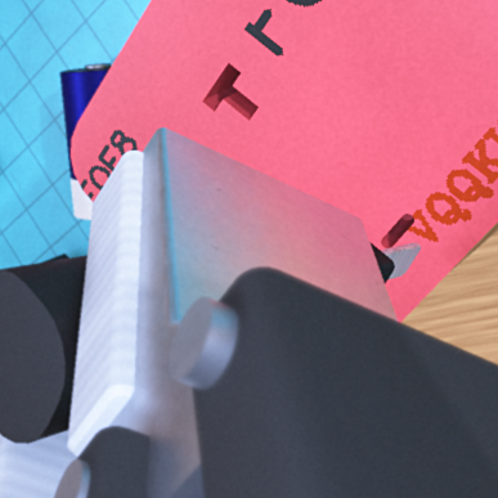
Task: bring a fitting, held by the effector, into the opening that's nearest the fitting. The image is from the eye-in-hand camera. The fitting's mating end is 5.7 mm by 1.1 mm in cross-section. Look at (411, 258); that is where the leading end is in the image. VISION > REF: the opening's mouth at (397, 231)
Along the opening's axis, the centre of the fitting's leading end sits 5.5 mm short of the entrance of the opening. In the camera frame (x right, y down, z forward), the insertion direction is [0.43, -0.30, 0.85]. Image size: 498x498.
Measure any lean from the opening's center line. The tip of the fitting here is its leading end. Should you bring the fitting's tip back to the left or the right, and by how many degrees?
The left, 18°

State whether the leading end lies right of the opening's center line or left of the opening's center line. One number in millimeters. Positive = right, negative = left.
3

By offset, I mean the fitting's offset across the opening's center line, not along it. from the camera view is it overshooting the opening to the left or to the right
to the right

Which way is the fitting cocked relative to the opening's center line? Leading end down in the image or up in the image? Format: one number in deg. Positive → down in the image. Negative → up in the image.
10

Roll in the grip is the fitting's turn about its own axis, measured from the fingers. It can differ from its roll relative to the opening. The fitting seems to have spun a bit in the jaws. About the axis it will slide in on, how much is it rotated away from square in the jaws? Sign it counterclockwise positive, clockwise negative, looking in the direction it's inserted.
9°

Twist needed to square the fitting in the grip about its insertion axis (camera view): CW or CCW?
CW

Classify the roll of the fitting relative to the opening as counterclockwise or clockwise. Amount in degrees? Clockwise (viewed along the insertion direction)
counterclockwise, 9°

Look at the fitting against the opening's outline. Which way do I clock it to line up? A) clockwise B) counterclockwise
A

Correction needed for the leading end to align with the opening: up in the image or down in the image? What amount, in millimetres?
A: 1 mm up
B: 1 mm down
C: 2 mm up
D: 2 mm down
C

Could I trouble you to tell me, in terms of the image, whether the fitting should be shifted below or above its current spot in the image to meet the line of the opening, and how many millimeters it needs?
Above, 2 mm
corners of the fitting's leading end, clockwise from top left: (417, 243), (422, 247), (404, 274), (400, 270)
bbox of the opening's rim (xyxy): [381, 214, 414, 248]
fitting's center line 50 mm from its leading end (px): (160, 319)
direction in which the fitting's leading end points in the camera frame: [0.68, -0.08, 0.73]
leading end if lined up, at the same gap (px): (388, 244)
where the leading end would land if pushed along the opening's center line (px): (419, 245)
